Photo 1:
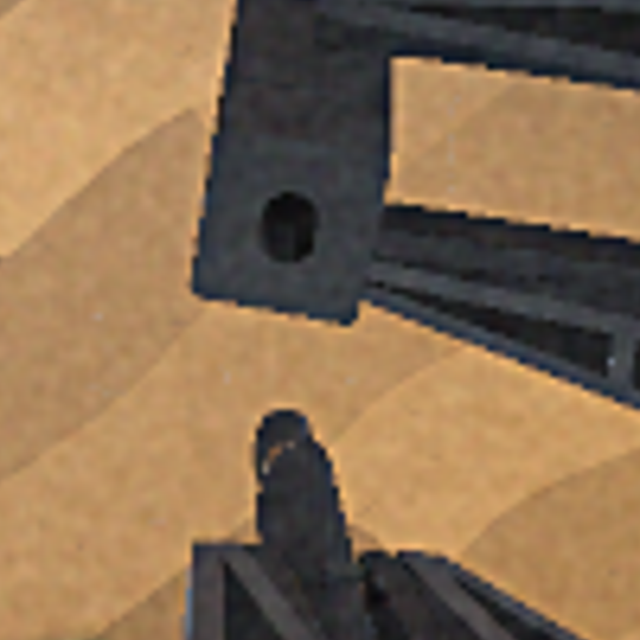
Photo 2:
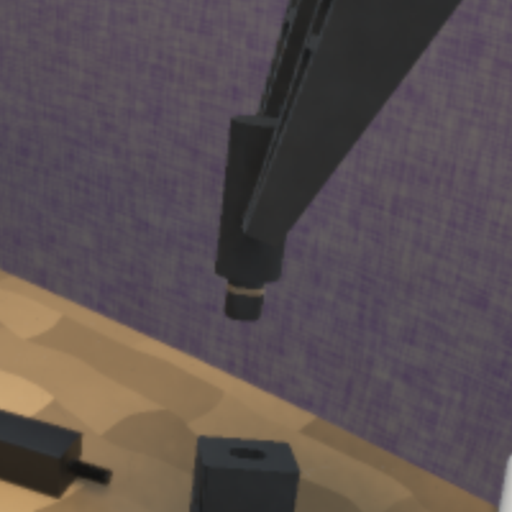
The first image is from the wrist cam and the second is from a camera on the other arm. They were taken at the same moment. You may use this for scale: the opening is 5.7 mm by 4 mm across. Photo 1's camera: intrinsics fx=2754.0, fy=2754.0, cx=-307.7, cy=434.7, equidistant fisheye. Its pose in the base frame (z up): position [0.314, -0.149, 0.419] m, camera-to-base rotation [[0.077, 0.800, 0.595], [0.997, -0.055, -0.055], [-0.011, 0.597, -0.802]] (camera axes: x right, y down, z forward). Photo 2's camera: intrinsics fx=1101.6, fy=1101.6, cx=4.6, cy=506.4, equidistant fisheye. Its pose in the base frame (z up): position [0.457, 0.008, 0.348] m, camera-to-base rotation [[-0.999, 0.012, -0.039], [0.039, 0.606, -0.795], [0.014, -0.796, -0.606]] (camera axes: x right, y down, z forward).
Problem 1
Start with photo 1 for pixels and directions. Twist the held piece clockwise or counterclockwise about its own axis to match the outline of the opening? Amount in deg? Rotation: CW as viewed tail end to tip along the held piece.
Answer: 0 degrees
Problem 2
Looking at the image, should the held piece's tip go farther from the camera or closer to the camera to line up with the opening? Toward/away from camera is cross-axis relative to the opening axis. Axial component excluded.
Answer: closer
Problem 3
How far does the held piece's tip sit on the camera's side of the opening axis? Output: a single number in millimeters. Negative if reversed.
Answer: -3.3
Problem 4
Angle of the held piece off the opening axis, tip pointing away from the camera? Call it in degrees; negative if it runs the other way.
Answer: -1
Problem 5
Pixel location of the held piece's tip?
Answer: (279, 437)
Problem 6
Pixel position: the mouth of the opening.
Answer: (288, 228)
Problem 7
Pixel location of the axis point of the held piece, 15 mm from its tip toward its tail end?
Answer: (315, 590)
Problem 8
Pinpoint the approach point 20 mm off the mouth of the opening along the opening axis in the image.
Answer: (271, 391)
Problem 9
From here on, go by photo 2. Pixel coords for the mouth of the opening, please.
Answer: (247, 453)
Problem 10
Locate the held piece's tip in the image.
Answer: (242, 315)
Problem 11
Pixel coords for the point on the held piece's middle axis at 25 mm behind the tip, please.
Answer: (264, 139)
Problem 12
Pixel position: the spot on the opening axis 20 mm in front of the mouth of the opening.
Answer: (264, 317)
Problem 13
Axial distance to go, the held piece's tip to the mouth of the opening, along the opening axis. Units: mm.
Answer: 20.2 mm
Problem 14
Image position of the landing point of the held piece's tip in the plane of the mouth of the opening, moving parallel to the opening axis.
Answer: (226, 454)
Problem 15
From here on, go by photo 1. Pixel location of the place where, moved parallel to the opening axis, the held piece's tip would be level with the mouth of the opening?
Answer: (296, 270)
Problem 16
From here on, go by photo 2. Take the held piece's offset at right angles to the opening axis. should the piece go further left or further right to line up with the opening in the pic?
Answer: further right
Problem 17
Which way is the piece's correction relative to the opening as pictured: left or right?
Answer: Right
